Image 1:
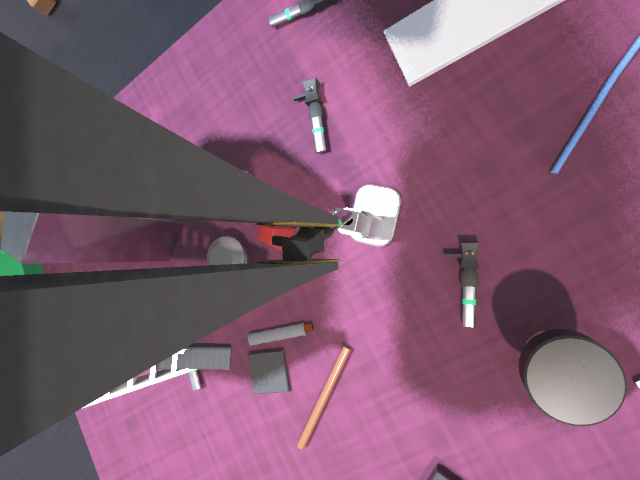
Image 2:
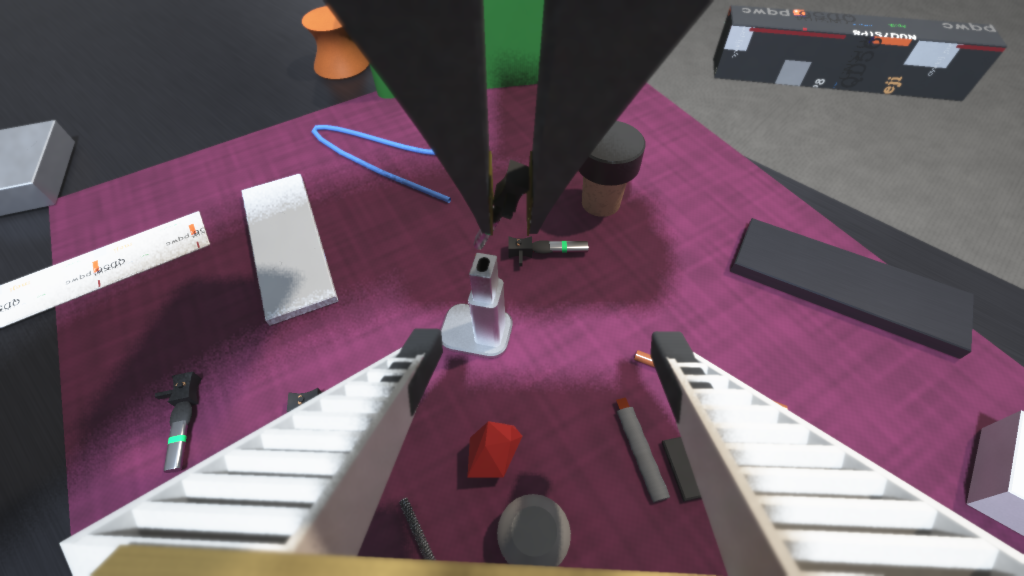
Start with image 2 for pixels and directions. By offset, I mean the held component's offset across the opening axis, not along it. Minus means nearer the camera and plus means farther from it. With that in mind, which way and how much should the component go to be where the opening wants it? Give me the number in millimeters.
-3.3 mm

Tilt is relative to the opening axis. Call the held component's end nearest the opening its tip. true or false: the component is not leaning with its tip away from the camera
false

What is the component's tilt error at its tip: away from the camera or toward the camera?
The tip is off by 11° away from the camera.

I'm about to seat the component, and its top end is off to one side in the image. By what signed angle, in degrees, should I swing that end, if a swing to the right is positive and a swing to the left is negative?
-21°

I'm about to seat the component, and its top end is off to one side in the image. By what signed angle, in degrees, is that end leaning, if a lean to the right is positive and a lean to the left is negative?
21°

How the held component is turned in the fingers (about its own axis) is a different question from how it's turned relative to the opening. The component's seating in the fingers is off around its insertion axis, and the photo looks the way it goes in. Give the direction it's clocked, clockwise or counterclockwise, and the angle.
clockwise, 9°

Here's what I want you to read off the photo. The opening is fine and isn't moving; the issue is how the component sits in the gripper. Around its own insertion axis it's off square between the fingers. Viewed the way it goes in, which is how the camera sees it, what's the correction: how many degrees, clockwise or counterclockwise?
9 degrees counterclockwise

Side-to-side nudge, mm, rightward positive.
0.7 mm
